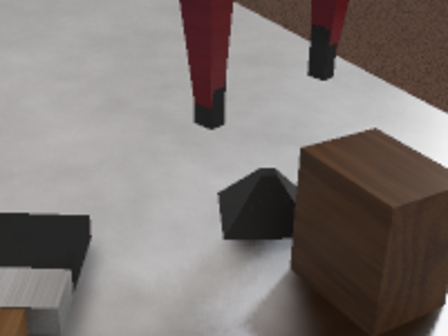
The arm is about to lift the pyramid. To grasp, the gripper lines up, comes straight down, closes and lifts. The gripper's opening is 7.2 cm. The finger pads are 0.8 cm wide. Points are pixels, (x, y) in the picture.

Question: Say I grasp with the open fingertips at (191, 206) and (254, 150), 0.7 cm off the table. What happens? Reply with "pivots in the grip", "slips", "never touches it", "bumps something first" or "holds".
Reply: never touches it
